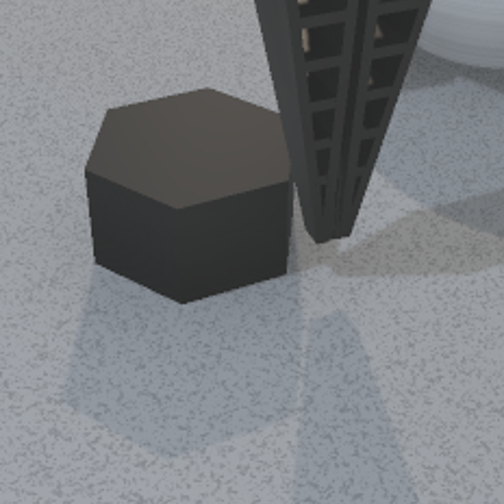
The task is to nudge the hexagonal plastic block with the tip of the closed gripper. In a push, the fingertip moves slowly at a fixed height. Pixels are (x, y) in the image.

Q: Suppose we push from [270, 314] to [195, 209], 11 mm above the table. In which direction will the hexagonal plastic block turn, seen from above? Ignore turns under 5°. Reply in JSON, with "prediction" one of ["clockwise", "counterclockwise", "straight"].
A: {"prediction": "straight"}
